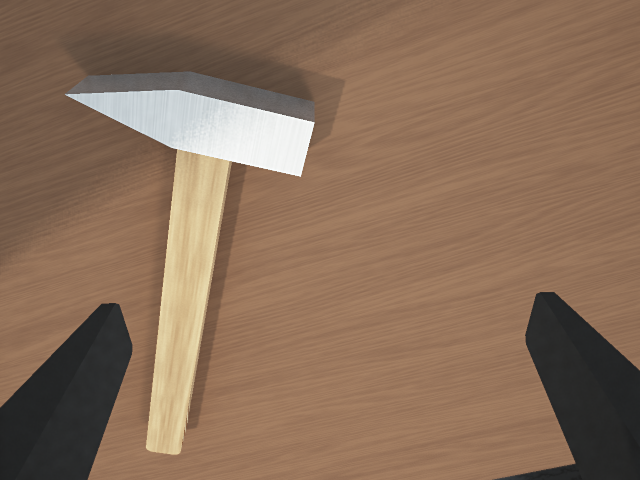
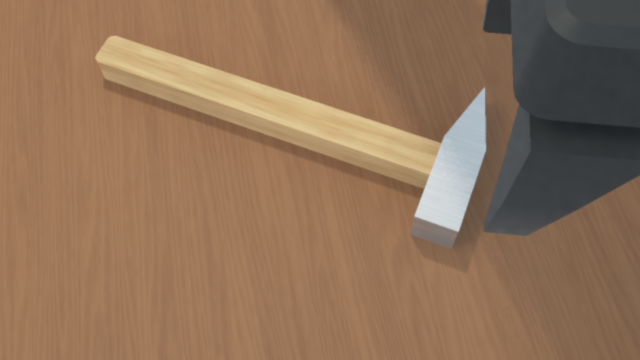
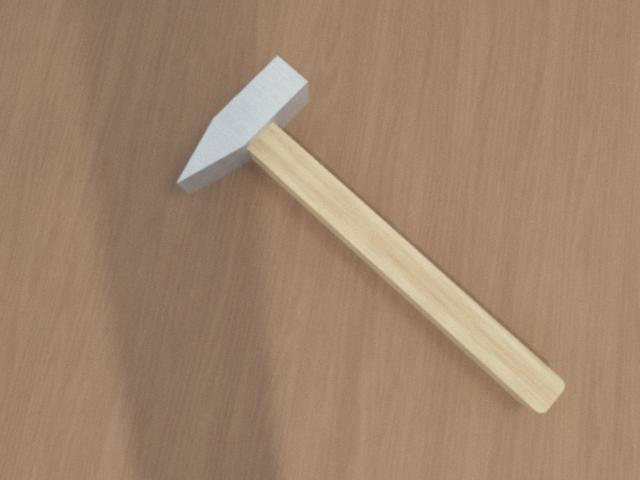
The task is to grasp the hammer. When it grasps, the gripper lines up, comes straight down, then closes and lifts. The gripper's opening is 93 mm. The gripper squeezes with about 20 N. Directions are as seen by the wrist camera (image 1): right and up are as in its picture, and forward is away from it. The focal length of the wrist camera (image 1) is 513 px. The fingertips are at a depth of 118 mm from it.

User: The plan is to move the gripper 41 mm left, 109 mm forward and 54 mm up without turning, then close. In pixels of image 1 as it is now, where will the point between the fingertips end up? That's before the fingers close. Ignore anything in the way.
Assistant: (230, 159)

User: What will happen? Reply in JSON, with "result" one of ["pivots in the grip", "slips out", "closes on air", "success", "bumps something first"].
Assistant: {"result": "slips out"}

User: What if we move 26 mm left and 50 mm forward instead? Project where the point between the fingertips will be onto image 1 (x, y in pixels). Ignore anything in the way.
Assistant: (246, 296)

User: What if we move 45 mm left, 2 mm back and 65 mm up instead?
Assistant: (127, 32)

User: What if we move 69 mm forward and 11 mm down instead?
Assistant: (324, 320)

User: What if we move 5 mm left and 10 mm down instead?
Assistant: (306, 362)

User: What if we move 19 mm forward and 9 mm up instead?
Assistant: (326, 276)

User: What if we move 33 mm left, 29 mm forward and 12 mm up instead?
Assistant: (209, 262)

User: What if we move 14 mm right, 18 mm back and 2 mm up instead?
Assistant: (399, 321)
